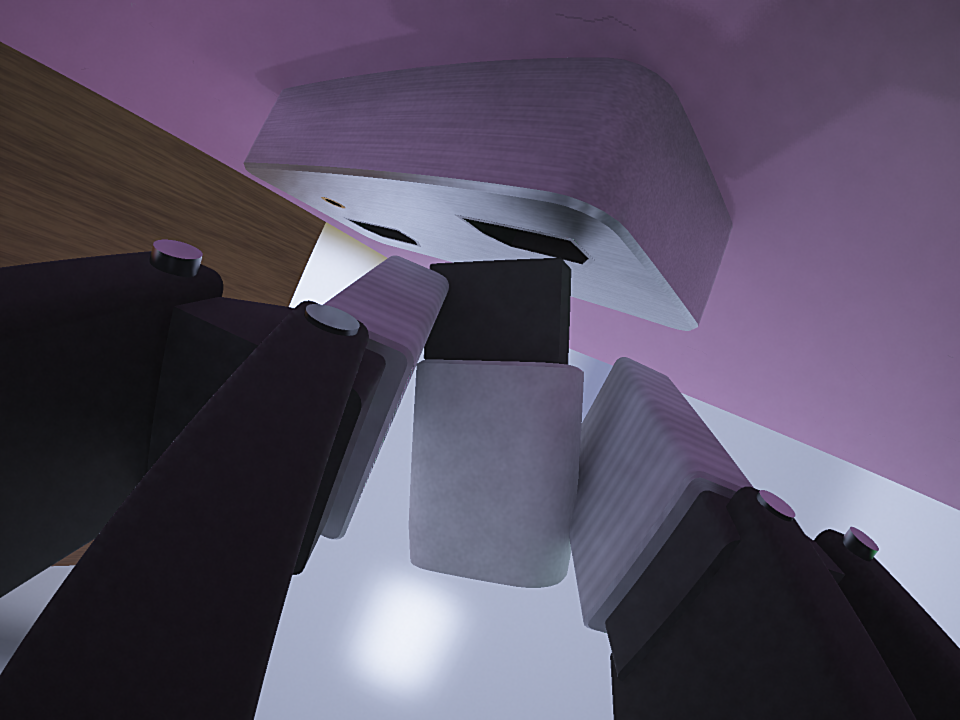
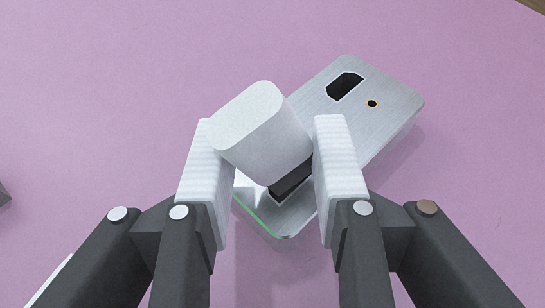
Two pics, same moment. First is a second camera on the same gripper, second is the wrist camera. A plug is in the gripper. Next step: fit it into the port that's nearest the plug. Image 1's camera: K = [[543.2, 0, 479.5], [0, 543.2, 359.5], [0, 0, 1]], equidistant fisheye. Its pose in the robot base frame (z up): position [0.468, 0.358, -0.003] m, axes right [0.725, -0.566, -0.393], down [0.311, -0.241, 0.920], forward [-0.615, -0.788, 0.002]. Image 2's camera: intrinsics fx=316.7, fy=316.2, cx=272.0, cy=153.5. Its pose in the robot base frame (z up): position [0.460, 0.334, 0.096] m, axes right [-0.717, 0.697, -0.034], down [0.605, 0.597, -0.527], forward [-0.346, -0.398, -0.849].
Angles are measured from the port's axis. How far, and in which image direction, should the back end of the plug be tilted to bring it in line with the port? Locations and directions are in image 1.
19.9° to the left
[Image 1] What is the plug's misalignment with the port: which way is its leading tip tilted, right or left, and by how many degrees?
Left, 19.9 degrees
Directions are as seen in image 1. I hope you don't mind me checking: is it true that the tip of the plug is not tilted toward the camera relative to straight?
Yes
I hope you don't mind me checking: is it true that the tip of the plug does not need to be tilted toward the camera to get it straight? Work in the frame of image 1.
No
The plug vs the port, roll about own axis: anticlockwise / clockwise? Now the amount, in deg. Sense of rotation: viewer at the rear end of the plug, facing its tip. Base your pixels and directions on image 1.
14.9° clockwise
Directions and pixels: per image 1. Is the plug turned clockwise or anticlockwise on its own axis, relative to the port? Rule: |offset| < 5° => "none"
Clockwise
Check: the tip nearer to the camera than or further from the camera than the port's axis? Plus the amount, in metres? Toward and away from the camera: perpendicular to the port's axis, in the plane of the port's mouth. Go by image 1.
0.000 m
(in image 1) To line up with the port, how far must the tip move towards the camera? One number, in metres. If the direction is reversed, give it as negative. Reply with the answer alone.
0.000
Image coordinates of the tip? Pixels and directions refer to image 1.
x=504, y=267
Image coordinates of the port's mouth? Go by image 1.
x=529, y=241
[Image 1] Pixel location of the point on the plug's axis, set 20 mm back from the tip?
x=497, y=395
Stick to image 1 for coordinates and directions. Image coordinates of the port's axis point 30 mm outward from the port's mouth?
x=454, y=416
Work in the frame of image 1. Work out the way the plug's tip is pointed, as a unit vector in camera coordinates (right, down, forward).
[0.05, -1.00, 0.07]
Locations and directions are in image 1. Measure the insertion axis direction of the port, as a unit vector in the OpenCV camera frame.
[0.39, -0.92, 0.00]
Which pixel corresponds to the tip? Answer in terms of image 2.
x=293, y=172
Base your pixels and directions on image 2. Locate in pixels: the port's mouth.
x=288, y=178
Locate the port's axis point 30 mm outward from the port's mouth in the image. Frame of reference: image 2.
x=289, y=138
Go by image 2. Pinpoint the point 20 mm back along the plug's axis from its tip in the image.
x=276, y=152
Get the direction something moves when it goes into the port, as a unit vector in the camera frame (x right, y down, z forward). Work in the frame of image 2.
[0.03, 0.53, 0.85]
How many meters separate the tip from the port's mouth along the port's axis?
0.005 m
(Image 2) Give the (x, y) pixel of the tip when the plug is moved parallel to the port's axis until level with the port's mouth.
x=293, y=178
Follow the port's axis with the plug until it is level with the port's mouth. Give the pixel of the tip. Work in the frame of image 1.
x=517, y=237
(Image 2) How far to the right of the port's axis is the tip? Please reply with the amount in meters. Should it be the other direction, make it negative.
0.002
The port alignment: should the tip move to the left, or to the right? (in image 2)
Left
